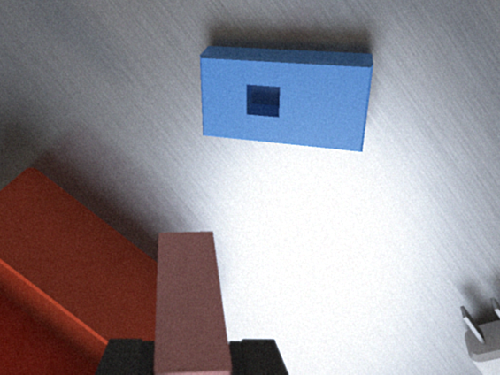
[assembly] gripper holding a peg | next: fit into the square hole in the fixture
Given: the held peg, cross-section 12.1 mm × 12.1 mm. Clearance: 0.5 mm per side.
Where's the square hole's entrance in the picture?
[262, 101]
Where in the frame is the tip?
[186, 252]
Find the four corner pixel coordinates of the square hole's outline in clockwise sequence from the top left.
[246, 84], [280, 86], [279, 117], [246, 114]
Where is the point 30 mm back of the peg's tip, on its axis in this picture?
[191, 371]
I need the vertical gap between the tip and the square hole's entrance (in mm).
89 mm
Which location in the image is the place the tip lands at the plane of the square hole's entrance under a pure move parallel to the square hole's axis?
[256, 100]
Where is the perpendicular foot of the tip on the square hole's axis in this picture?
[197, 255]
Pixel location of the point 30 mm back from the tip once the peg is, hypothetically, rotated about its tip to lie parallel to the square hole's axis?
[132, 369]
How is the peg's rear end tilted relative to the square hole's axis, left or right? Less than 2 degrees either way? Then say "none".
right
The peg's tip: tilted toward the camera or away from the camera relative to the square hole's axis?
away
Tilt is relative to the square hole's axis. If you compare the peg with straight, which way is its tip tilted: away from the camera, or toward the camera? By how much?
Away from the camera, 9 degrees
